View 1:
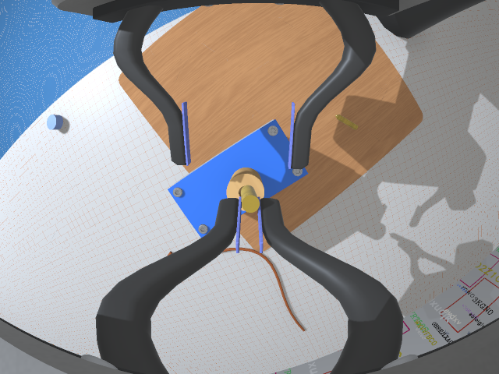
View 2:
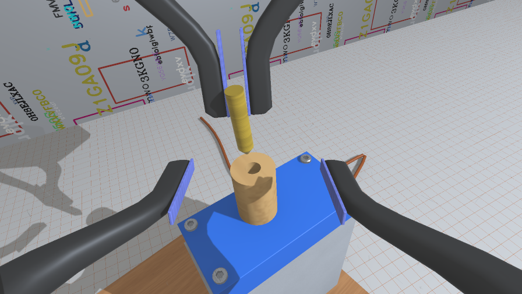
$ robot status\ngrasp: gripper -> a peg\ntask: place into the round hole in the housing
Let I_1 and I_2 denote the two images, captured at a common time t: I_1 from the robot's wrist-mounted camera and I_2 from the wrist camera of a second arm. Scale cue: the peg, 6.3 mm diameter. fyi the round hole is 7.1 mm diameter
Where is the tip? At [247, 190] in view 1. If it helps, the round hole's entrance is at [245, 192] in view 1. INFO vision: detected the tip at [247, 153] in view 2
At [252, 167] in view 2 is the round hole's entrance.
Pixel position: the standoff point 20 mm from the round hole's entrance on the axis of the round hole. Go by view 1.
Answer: [244, 202]

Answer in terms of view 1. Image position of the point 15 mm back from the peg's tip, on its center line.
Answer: [248, 196]

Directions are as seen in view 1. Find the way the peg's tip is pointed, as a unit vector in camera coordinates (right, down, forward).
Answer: [-0.04, -0.14, 0.99]

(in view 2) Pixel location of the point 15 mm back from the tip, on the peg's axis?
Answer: [241, 124]

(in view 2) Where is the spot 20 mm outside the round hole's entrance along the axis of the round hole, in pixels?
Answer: [248, 132]

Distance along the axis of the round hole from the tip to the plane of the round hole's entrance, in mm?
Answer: 13 mm

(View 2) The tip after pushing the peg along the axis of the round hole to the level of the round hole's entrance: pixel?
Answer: [250, 174]

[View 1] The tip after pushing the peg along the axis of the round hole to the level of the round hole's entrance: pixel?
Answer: [247, 185]

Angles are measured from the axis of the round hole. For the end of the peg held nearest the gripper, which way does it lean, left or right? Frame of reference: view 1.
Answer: right

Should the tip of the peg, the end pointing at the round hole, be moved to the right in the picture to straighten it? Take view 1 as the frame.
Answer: Yes

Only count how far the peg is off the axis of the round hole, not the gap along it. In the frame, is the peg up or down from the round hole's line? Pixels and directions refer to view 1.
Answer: It's up from the line in the frame.

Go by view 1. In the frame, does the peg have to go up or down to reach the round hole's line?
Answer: It has to go down in the frame.

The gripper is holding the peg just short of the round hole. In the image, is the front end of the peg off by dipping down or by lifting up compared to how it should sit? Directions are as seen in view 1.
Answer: down

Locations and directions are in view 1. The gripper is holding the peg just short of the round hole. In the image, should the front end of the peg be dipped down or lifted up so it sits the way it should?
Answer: up

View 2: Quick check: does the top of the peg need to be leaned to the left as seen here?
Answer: No.

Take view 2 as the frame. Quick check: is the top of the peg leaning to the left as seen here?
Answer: Yes.
